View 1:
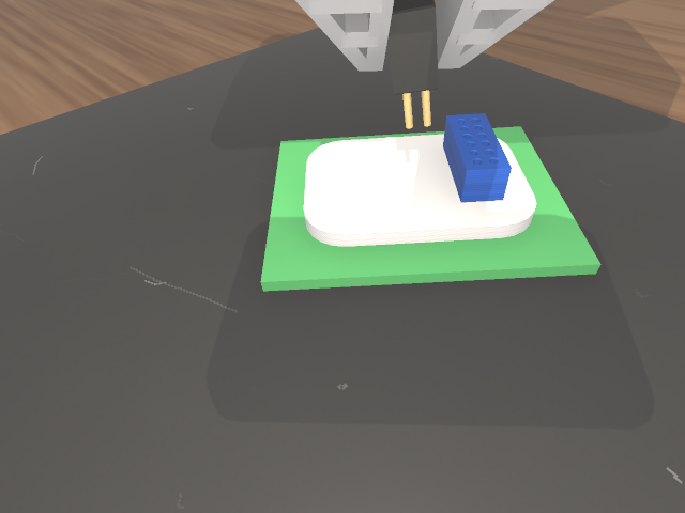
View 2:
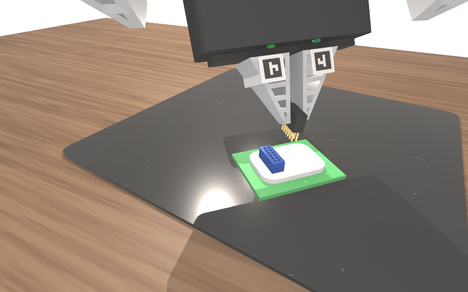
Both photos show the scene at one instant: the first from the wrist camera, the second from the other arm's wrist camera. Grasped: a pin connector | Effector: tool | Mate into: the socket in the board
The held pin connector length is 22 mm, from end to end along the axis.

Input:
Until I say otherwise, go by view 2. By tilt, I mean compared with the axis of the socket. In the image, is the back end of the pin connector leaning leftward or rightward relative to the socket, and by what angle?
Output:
Rightward, 7°

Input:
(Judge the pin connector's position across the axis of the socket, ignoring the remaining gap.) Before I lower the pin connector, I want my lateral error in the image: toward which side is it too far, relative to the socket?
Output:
The right.

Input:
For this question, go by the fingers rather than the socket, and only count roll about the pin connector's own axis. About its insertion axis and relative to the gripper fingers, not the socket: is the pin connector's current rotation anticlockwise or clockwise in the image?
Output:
clockwise

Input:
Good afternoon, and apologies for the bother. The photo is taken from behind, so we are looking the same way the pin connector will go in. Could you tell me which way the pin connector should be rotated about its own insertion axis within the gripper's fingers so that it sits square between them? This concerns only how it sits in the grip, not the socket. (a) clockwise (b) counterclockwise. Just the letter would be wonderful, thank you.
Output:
b

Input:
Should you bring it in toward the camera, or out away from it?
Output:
In toward the camera

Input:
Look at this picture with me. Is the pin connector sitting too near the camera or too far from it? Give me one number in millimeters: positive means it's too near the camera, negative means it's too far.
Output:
-11.0 mm

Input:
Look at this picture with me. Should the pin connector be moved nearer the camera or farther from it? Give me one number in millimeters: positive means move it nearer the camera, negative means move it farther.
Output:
+11.0 mm

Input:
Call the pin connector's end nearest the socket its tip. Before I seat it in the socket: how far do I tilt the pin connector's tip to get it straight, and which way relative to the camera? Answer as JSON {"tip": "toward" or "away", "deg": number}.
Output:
{"tip": "away", "deg": 3}

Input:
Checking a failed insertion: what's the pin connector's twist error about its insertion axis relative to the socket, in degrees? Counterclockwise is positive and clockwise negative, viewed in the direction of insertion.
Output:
-6°

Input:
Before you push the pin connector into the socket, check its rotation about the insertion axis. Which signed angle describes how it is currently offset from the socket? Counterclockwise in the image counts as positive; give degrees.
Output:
-6°
